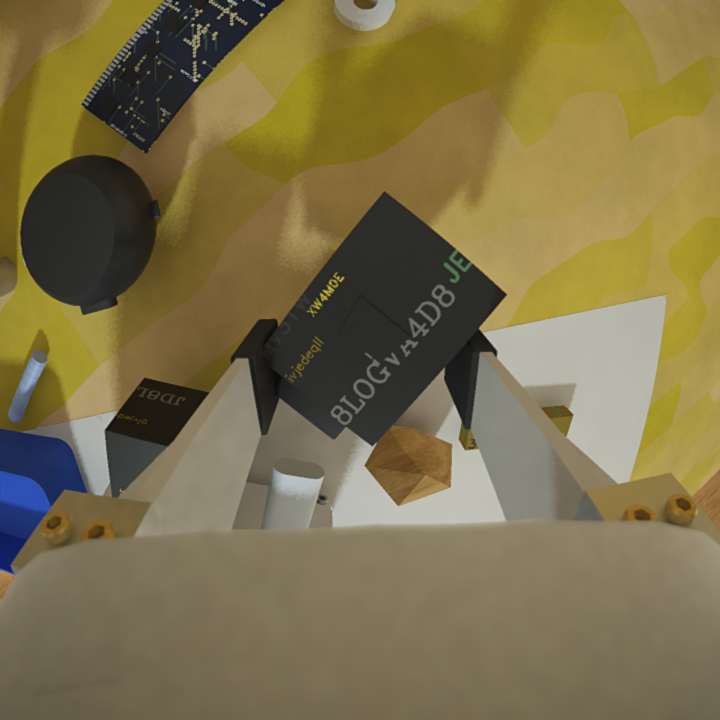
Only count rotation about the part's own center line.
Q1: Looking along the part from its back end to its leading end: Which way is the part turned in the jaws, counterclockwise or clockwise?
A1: clockwise
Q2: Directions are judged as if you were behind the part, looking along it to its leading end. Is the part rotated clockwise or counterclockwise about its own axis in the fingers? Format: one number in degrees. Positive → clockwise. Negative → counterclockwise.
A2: 7
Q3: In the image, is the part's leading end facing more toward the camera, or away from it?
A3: away
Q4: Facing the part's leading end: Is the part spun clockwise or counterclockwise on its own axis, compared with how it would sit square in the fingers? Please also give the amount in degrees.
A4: counterclockwise, 7°
